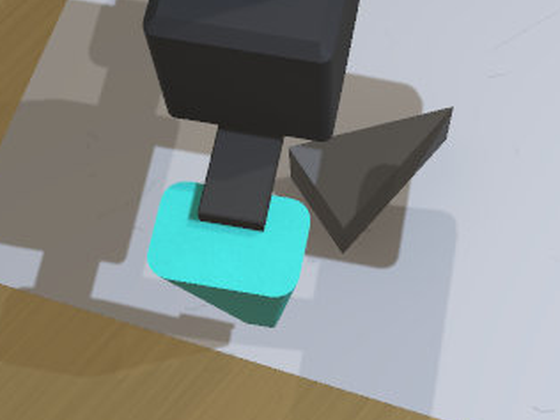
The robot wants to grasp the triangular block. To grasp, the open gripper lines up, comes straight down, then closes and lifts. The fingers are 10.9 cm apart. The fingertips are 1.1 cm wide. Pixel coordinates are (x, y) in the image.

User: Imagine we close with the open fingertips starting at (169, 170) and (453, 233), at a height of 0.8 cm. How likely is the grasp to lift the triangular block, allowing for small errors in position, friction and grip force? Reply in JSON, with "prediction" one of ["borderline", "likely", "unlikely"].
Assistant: {"prediction": "borderline"}
